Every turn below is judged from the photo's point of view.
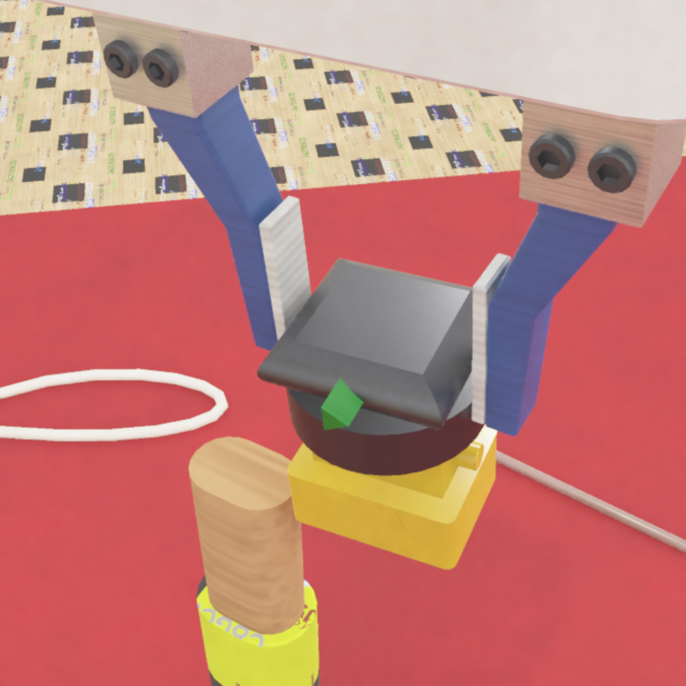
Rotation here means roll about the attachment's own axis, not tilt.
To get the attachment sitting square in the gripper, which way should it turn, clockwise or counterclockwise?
Clockwise

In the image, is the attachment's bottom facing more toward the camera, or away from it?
Away
